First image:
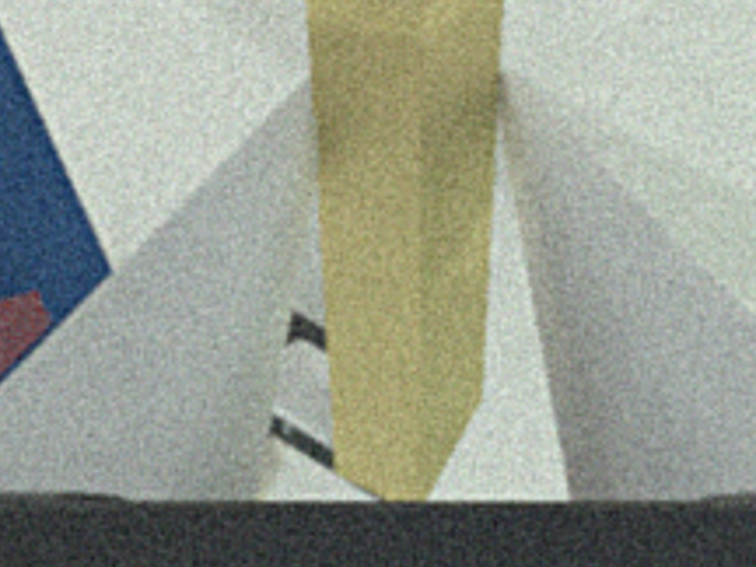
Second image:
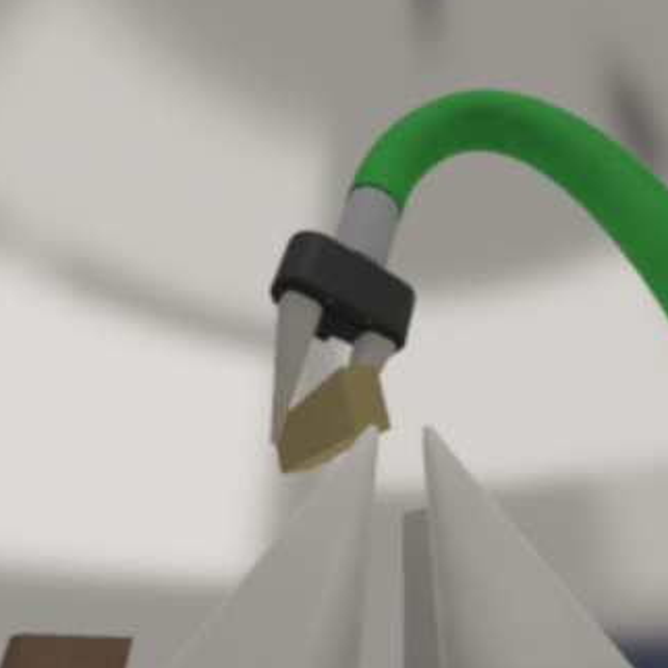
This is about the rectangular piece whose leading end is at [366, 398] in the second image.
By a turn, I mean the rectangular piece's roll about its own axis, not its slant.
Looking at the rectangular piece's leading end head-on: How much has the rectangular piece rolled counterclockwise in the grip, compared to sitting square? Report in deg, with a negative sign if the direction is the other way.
28.1
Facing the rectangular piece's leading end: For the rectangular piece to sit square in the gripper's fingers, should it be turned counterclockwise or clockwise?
clockwise
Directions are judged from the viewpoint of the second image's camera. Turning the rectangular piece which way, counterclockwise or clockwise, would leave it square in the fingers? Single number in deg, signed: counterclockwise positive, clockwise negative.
-28.1
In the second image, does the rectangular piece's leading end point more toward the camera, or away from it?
toward
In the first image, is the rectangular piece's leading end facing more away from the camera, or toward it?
away
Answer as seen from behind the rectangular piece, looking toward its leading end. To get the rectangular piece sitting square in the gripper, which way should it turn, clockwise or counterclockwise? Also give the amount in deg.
28.1° counterclockwise
